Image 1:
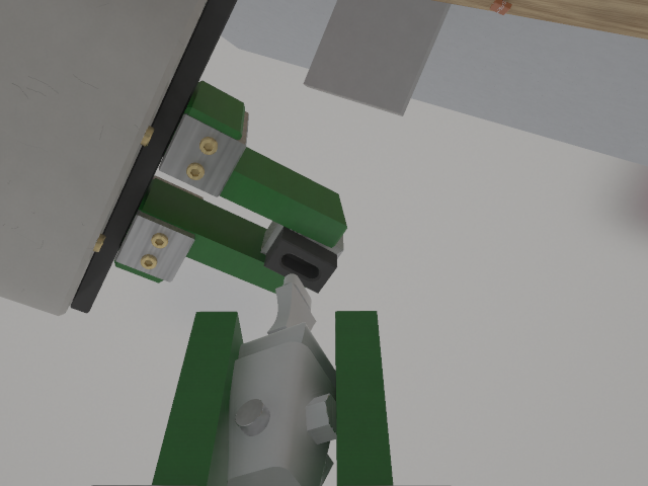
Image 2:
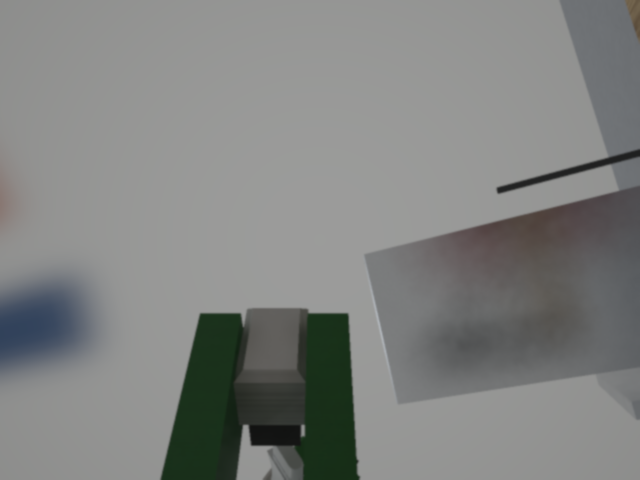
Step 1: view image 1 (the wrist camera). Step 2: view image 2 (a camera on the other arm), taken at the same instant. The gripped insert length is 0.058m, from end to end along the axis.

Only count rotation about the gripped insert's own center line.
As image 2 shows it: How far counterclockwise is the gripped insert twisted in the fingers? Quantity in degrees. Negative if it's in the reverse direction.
-25
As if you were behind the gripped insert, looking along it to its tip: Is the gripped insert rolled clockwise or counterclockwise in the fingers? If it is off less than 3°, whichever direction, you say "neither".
counterclockwise
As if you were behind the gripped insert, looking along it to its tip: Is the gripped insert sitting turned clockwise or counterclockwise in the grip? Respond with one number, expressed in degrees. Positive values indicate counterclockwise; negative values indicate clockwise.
25
